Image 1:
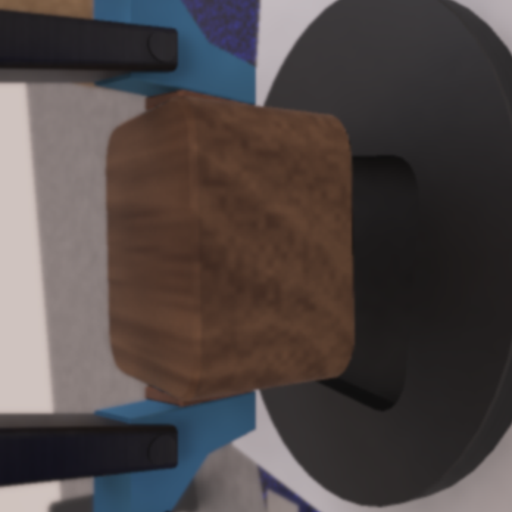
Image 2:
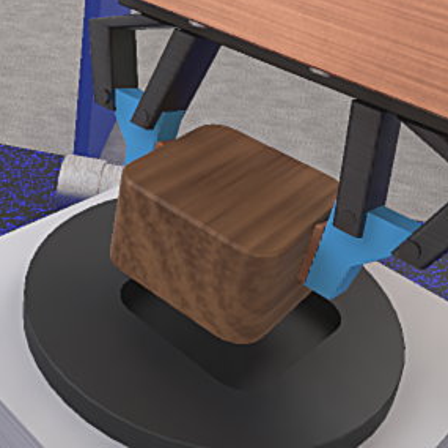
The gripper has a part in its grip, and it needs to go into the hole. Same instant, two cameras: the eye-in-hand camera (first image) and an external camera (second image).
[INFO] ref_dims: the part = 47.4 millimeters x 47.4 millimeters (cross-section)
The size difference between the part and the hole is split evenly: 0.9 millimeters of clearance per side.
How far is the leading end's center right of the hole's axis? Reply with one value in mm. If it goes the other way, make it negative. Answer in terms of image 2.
-5.3
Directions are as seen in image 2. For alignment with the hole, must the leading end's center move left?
no
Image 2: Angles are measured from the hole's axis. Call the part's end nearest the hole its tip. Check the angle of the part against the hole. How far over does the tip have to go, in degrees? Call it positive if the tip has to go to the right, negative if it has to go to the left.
+2°
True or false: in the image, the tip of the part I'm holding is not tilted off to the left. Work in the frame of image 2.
False
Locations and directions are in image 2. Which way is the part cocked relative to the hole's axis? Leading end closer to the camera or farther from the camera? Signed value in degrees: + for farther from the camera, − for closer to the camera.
1
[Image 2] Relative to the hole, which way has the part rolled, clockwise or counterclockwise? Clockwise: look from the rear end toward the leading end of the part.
counterclockwise
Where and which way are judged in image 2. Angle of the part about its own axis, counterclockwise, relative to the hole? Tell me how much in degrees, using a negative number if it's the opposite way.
6
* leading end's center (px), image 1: (291,246)
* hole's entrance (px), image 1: (341,273)
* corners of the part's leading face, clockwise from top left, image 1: (241,144), (351,114), (355,377), (245,348)
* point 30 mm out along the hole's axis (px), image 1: (196,274)
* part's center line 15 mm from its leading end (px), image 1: (216,247)
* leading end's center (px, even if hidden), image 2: (217,264)
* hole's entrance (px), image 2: (230,304)
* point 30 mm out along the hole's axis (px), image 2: (247,213)
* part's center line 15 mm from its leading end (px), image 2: (227,219)
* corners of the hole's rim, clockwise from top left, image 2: (106,291), (218,230), (354,316), (245,403)
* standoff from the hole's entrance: 11.0 mm
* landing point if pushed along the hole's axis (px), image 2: (211,296)
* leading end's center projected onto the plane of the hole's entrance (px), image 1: (339,247)
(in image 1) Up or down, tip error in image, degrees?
Up 2°
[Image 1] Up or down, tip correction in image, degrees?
Down 2°
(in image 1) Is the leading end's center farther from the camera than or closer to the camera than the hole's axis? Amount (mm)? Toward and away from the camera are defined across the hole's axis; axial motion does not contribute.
1.1 mm farther
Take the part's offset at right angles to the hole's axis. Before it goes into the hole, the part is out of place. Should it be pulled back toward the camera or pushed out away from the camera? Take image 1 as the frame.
Pulled back
